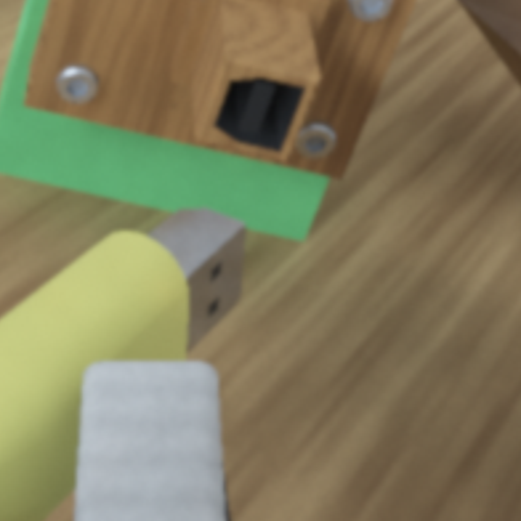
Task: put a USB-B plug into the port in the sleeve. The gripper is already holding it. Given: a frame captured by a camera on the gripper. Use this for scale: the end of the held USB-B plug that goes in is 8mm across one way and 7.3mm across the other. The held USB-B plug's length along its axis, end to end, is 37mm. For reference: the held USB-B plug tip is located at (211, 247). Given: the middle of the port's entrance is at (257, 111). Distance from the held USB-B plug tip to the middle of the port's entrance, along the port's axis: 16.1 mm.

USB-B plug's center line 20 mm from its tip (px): (89, 356)
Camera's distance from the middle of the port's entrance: 13.9 cm

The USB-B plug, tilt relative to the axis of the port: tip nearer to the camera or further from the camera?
Further

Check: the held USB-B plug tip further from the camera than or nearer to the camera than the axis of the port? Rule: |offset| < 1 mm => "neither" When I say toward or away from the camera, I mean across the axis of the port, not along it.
Further

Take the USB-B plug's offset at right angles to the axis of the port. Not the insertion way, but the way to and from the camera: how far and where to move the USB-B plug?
3.0 mm closer to the camera

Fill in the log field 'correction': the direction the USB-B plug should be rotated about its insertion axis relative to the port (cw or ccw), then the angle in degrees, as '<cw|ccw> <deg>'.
cw 16

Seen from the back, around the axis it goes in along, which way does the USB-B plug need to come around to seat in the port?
Clockwise

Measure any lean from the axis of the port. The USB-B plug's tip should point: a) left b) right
a
